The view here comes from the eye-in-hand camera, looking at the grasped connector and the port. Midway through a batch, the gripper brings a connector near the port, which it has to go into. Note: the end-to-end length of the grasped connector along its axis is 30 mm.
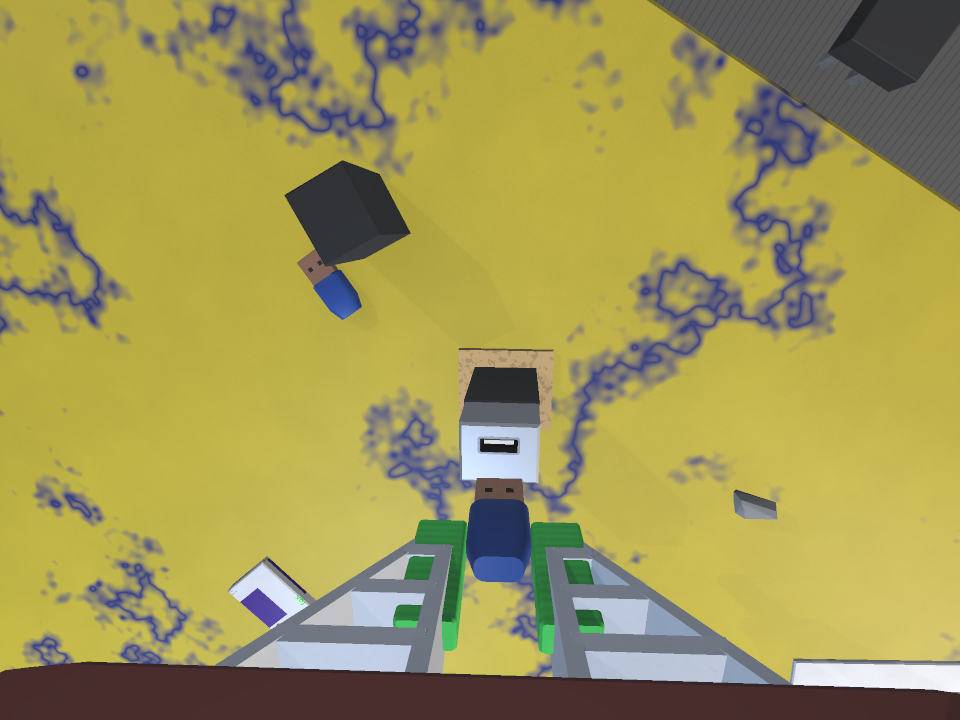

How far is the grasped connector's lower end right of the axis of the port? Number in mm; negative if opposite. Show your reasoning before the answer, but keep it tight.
Tip at (499, 485), port at (498, 445)
Gap along the axis ≈ 28.3 mm
Pushed straight in, it lands at (503, 438)
Its miss has a component of 3.8 px right
Scale that way ≈ 3.11 px/mm
Offset = 3.8 / 3.11 = 1.2 mm
Final answer: +1.2
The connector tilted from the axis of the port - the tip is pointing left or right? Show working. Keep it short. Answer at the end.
Tip at (499, 485)
30 mm back along its center line: (498, 568)
If it were straight, that would be at (492, 564)
The difference has a component of 6.2 px right
At about 4.98 px/mm, that's 6.2 / 4.98 = 1.2 mm
Its tail end leans asin(1.2 / 30) = 2° that way, so its tip points left
Final answer: Left
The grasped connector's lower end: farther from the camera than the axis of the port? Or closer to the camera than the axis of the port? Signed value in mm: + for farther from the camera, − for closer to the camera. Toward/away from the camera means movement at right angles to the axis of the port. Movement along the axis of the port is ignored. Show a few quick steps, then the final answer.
Tip at (499, 485), port at (498, 445)
Gap along the axis ≈ 28.3 mm
Pushed straight in, it lands at (503, 438)
Its miss has a component of 7.9 px closer to the camera
Scale that way ≈ 2.83 px/mm
Offset = 7.9 / 2.83 = 2.8 mm
Final answer: -2.8
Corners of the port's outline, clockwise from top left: (479, 438), (517, 439), (517, 453), (479, 451)
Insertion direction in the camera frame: [0.08, -0.27, 0.96]
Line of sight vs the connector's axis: 33 deg
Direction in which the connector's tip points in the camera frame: [0.04, -0.30, 0.95]
